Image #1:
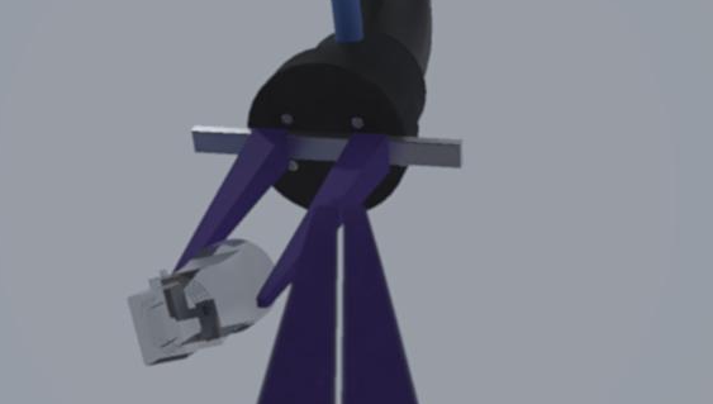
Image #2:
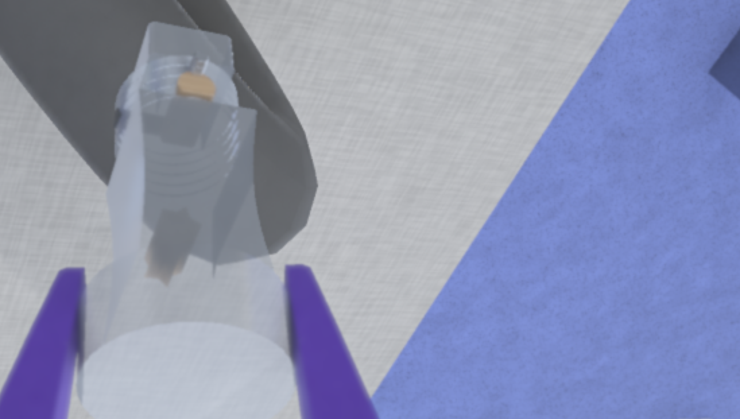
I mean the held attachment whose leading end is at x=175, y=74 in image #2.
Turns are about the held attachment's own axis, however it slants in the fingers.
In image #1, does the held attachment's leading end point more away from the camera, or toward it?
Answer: toward
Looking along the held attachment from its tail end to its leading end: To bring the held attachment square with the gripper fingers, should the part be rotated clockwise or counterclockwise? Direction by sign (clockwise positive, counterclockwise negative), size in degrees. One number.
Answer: -16
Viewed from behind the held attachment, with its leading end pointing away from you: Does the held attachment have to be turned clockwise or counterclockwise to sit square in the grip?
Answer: counterclockwise
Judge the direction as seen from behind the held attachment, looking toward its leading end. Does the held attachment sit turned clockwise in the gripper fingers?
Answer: yes
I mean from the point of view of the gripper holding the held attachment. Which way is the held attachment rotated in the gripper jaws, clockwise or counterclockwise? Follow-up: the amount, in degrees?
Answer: 16° clockwise
